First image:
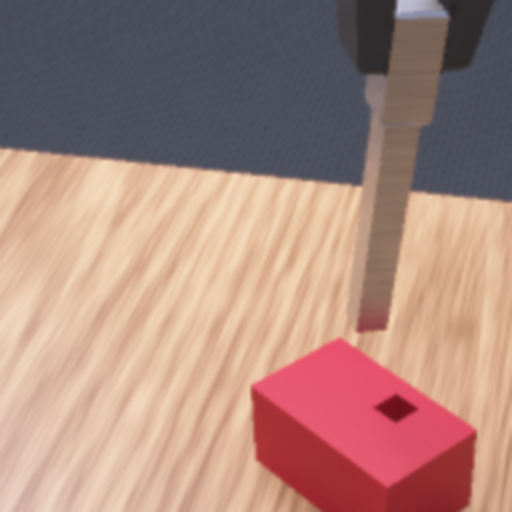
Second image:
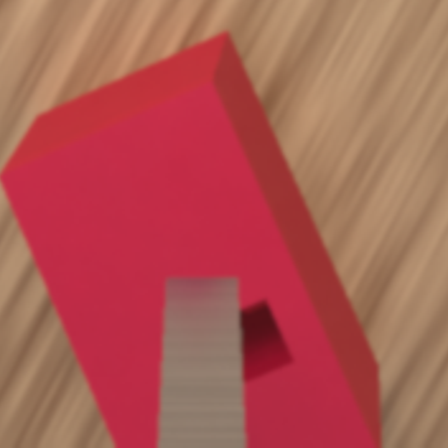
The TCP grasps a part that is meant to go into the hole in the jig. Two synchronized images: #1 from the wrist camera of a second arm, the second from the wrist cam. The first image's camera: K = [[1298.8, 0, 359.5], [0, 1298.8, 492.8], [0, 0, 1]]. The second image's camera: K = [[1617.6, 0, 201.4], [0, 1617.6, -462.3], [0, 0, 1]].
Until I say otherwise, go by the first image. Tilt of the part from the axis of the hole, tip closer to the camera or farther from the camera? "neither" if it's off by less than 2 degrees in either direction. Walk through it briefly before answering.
Tip at (366, 323)
50 mm back along its center line: (391, 151)
If it were straight, that would be at (368, 148)
The difference has a component of 1.5 px closer to the camera
At about 2.17 px/mm, that's 1.5 / 2.17 = 0.7 mm
Its back end leans asin(0.7 / 50) = 1° that way, so its tip points farther from the camera
Answer: neither
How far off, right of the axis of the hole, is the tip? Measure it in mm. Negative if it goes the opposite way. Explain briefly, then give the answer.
Tip at (366, 323), hole at (396, 408)
Gap along the axis ≈ 20.0 mm
Pushed straight in, it lands at (365, 383)
Its miss has a component of 31.3 px left
Scale that way ≈ 3.75 px/mm
Offset = 31.3 / 3.75 = 8.3 mm
Answer: -8.3
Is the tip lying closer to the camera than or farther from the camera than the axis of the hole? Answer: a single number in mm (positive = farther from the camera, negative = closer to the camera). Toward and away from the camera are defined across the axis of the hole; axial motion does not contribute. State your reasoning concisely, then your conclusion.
The first image: tip at (366, 323), hole at (396, 408)
The second image: tip at (201, 311), hole at (249, 343)
Let g be the gap along the axis, d the offset away from the first image's camera, and s the offset to the right in the first image
s ≈ -8.3 mm
In the first image it looks 21.7 mm out along the axis: 0.76 g + 0.64 d + 0.01 s = 21.7
In the second image it looks -2.4 mm out along the axis: 0.41 g - 0.9 d + 0.17 s = -2.4
Solving: g = 20.0 mm, d = 10.2 mm
Answer: 10.2
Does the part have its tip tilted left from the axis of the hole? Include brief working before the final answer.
Tip at (366, 323)
50 mm back along its center line: (391, 151)
If it were straight, that would be at (368, 148)
The difference has a component of 22.9 px right
At about 4.31 px/mm, that's 22.9 / 4.31 = 5.3 mm
Its back end leans asin(5.3 / 50) = 6° that way, so its tip points left
Answer: Yes
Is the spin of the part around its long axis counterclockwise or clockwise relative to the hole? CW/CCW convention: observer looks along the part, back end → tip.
Clockwise
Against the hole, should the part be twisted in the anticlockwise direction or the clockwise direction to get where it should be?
anticlockwise
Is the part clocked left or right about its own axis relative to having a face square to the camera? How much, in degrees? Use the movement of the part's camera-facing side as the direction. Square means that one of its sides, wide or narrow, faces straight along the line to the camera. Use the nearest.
Unclear from this view: somewhere between 9 degrees right and 39 degrees right. A closer look or another angle would help.
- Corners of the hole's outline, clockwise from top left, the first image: (372, 407), (396, 393), (419, 409), (395, 423)
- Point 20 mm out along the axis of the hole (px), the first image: (398, 347)
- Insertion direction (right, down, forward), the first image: [-0.01, 0.72, 0.69]
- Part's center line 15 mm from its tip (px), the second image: (201, 375)
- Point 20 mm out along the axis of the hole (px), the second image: (238, 417)
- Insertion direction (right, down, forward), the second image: [0.10, 0.05, 0.99]
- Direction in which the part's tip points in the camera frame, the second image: [0.00, 0.00, 1.00]
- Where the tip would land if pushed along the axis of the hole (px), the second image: (216, 247)
